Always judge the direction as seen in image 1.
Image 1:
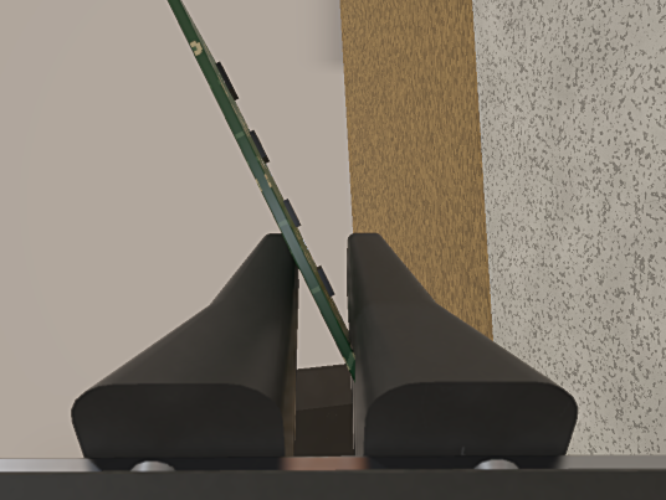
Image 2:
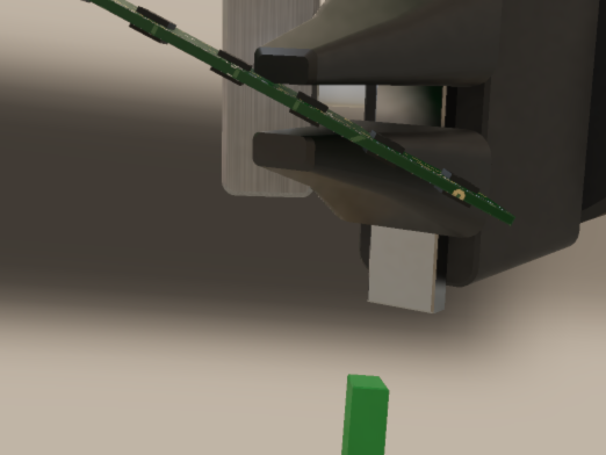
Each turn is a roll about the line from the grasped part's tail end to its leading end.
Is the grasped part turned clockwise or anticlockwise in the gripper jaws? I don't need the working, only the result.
anticlockwise
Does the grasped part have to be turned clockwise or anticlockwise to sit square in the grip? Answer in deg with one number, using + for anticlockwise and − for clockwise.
-26
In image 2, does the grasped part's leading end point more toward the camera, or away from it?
toward
